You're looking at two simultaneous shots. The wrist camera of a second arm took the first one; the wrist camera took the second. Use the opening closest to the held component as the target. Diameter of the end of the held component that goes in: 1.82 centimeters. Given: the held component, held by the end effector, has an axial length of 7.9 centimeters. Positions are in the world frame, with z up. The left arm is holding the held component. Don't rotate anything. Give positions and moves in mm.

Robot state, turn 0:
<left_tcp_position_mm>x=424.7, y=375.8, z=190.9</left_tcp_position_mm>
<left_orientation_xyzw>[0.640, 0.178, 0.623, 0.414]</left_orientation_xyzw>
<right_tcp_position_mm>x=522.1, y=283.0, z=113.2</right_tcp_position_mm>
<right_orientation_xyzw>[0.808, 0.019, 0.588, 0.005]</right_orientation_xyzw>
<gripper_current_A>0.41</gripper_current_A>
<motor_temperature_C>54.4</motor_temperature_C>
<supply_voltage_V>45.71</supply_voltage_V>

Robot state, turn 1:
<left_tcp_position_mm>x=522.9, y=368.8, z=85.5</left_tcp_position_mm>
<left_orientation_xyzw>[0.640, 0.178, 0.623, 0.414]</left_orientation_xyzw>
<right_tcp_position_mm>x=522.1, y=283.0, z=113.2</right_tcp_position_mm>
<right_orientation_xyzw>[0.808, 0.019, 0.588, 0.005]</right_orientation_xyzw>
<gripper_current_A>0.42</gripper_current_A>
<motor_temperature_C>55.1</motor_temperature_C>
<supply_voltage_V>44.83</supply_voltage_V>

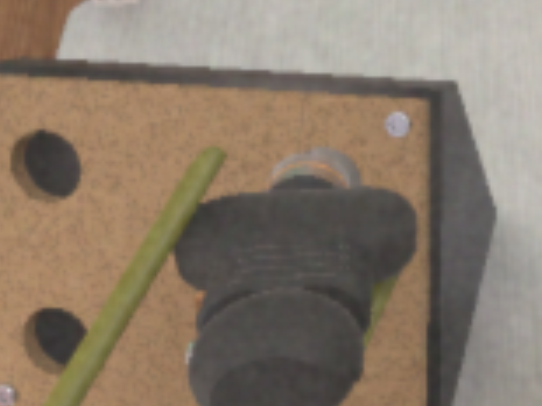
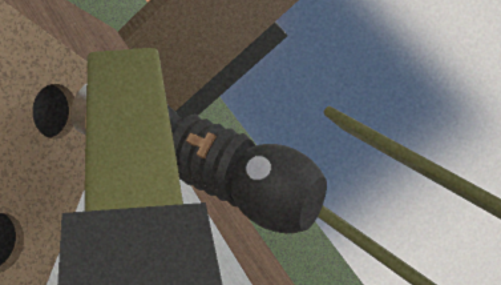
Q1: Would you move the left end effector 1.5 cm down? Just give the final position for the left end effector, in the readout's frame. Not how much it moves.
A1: x=522.9, y=368.8, z=70.5

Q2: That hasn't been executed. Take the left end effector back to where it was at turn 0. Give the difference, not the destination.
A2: x=-98.2, y=7.0, z=105.4

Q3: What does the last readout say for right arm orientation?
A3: [0.808, 0.019, 0.588, 0.005]
